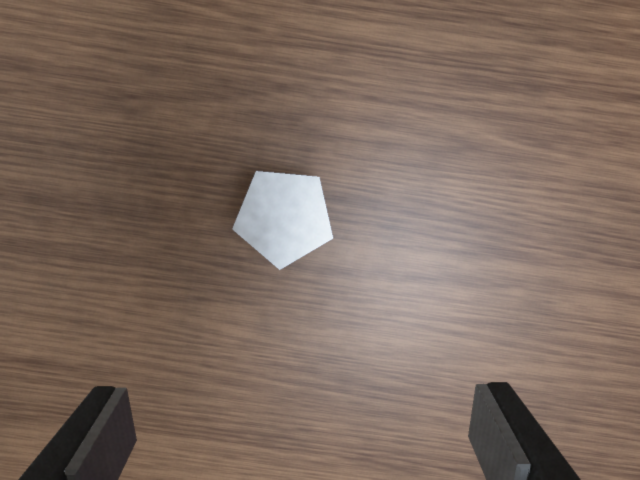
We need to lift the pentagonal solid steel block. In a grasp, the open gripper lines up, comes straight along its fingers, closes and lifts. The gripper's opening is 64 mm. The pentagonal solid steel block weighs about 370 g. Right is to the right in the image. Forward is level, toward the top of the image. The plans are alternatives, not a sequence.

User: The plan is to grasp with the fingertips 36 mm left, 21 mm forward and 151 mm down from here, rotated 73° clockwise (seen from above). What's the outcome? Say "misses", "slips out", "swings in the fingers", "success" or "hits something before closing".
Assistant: slips out

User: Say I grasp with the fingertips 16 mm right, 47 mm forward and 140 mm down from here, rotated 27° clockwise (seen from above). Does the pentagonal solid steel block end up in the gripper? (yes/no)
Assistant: no

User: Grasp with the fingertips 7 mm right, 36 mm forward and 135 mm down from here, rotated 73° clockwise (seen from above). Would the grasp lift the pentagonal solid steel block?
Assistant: Yes.

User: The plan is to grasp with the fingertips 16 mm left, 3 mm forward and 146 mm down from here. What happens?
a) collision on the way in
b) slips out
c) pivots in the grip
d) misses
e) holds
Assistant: b
